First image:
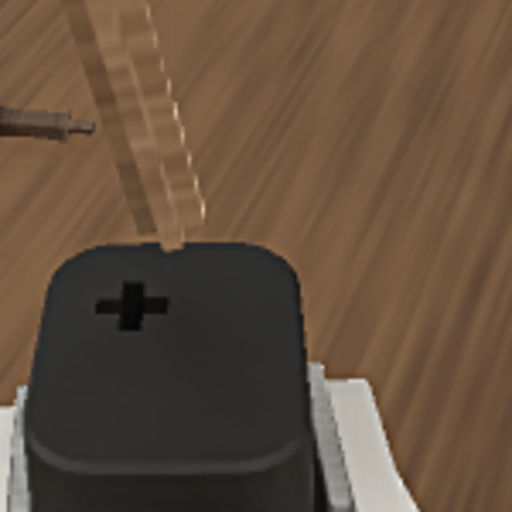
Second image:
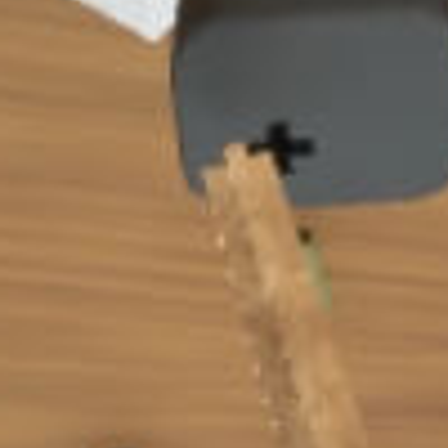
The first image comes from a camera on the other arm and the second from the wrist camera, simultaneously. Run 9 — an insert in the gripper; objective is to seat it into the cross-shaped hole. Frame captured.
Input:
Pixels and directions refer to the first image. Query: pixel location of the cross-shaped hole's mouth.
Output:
[132, 305]

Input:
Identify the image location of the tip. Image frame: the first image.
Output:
[172, 223]

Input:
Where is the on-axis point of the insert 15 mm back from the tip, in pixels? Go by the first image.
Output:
[142, 124]

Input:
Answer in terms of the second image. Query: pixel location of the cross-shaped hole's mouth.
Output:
[279, 149]

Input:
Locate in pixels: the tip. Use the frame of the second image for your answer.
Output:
[236, 165]

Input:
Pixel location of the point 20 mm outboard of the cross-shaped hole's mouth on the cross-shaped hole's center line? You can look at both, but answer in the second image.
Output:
[278, 288]

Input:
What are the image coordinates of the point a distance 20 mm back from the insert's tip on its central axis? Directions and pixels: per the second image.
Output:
[286, 326]

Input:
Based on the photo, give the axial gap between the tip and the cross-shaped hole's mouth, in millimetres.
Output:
7 mm

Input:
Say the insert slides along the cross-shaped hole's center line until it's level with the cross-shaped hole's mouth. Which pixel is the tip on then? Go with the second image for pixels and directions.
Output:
[238, 120]

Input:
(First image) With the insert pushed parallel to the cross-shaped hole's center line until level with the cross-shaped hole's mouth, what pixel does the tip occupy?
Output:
[175, 279]

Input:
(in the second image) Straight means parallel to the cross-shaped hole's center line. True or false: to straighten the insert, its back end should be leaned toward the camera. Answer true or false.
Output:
true

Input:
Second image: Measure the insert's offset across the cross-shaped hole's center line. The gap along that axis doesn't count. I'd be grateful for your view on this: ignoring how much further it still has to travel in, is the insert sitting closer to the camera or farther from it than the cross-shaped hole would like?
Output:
closer

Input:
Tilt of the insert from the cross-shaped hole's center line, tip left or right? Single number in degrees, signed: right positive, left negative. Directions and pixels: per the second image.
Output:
-15

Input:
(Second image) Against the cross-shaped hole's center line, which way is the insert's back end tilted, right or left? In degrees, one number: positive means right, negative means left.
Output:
15

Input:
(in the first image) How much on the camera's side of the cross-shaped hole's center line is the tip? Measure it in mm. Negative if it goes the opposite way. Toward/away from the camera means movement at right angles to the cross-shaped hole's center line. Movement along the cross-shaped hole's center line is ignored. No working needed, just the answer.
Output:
-4

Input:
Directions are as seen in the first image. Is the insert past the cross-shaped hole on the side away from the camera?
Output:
Yes
